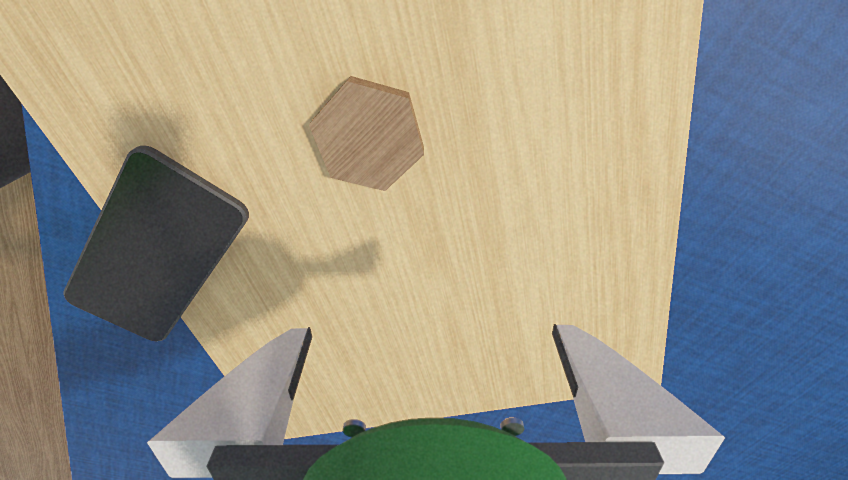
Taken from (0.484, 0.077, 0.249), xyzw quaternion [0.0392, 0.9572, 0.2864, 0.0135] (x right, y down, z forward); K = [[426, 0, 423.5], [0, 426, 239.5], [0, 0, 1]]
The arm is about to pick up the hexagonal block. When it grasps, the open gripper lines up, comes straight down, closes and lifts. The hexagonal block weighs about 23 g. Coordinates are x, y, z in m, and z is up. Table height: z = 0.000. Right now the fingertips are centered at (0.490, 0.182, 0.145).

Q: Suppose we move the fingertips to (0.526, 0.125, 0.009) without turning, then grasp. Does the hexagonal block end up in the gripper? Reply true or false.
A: false
